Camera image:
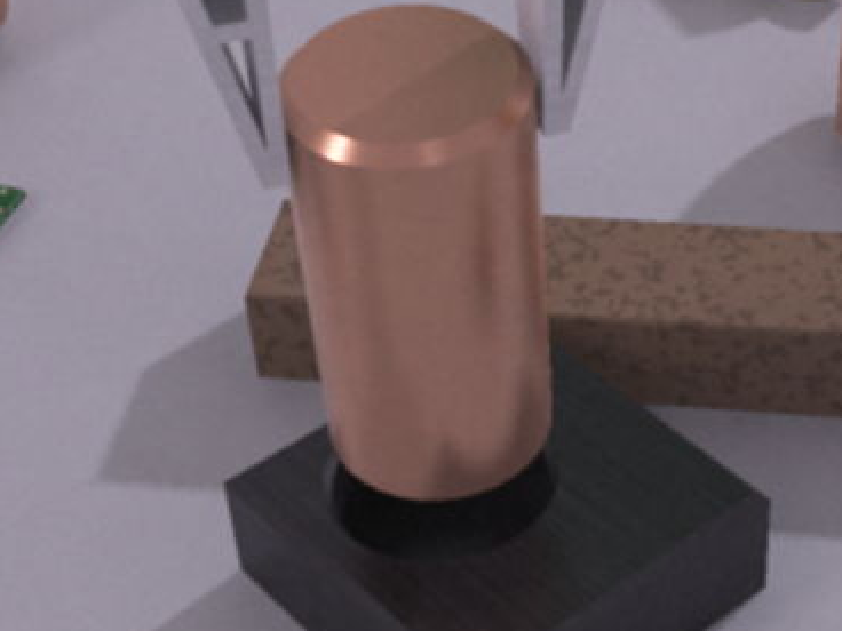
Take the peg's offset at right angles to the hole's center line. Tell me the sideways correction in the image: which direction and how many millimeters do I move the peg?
Left, 1 mm
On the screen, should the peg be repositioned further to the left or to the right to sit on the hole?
It should be repositioned further to the left.
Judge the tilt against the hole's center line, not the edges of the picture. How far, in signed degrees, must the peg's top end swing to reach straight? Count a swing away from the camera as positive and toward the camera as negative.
+4°
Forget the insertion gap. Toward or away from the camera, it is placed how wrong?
Too much toward the camera
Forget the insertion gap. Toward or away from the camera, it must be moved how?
Away from the camera
